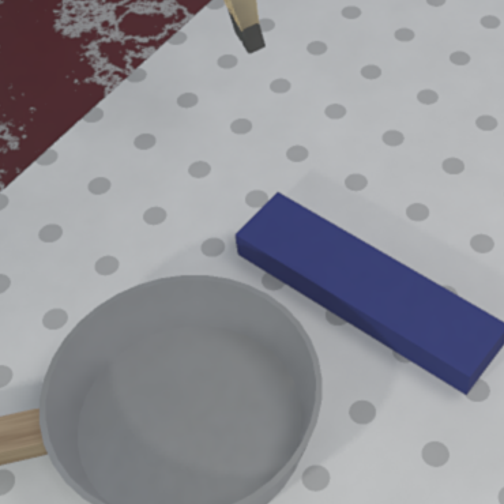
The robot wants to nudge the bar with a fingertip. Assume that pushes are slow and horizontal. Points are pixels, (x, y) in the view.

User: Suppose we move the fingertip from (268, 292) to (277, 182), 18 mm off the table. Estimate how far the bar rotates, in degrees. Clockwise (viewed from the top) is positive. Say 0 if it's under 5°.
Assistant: 25
